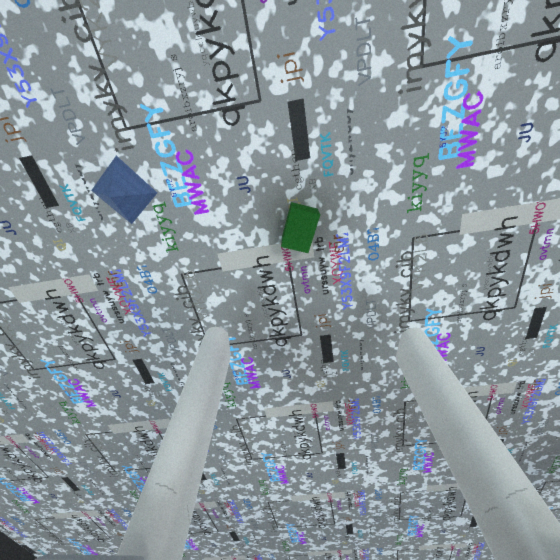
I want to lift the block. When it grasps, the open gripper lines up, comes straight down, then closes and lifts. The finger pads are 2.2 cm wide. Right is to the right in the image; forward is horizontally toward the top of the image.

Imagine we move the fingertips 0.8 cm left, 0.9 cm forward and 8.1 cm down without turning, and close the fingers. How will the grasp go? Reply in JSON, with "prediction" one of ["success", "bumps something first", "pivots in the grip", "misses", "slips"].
{"prediction": "misses"}
